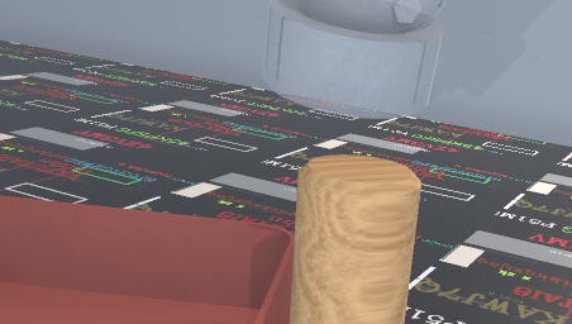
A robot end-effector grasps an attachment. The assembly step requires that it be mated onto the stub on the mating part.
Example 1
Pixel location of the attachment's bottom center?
[346, 87]
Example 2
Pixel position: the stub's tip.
[360, 168]
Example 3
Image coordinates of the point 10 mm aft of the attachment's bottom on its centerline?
[354, 35]
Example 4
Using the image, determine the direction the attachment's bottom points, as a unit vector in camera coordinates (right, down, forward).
[-0.17, 0.82, 0.55]
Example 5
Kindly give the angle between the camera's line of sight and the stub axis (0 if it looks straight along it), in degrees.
75.5°
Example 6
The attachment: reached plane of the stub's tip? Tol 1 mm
no
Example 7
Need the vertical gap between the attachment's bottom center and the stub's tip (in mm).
16.0 mm
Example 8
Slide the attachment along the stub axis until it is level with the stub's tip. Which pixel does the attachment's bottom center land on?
[340, 166]
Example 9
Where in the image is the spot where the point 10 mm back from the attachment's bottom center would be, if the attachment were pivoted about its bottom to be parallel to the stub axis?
[350, 33]
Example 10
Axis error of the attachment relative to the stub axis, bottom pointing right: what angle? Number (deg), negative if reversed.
-3.8
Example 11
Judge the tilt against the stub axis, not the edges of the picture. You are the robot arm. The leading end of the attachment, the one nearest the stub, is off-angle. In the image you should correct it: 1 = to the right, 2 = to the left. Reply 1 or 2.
1
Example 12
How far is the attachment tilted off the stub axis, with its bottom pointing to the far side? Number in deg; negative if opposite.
9.4
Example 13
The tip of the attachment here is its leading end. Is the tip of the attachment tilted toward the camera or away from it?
away
